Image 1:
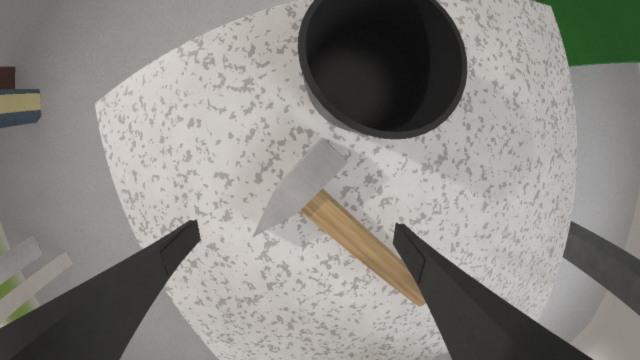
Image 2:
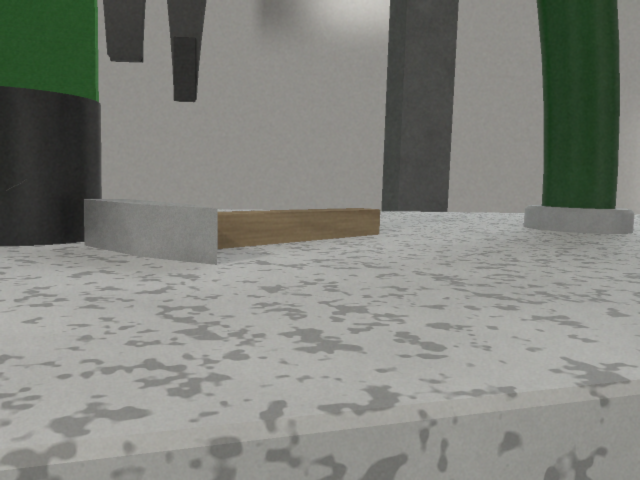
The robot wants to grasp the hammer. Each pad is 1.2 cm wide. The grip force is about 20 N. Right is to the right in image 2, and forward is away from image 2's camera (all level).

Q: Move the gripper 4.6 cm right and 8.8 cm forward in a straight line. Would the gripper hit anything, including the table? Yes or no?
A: No
